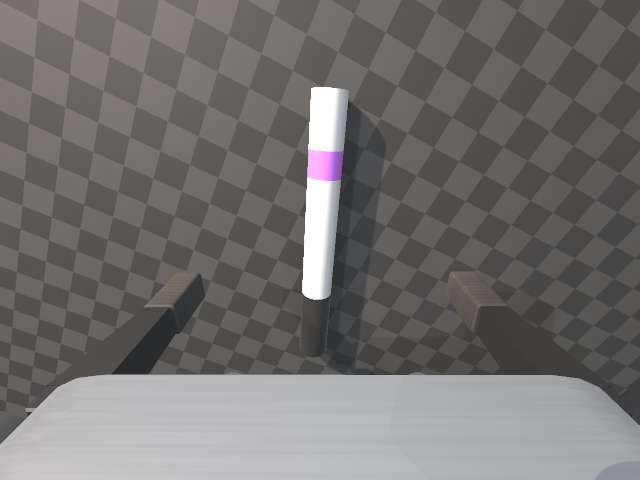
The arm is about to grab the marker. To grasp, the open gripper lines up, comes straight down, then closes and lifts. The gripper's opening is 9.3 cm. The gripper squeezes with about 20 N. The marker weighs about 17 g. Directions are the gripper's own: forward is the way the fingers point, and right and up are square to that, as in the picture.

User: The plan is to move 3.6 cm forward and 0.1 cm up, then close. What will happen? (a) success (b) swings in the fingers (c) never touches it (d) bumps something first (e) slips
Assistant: e

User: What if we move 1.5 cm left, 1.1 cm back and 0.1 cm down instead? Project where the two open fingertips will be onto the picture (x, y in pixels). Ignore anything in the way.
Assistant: (150, 305) and (417, 305)

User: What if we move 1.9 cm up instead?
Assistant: (194, 239) and (455, 238)

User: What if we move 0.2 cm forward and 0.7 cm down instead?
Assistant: (208, 297) and (441, 296)

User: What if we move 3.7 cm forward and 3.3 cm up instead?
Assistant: (223, 181) and (425, 179)

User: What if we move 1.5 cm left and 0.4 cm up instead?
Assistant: (161, 277) and (406, 276)

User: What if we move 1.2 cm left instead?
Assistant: (172, 285) and (414, 284)

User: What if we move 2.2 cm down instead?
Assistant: (212, 331) and (438, 331)

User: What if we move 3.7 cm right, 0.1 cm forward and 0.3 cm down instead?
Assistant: (299, 290) and (541, 289)
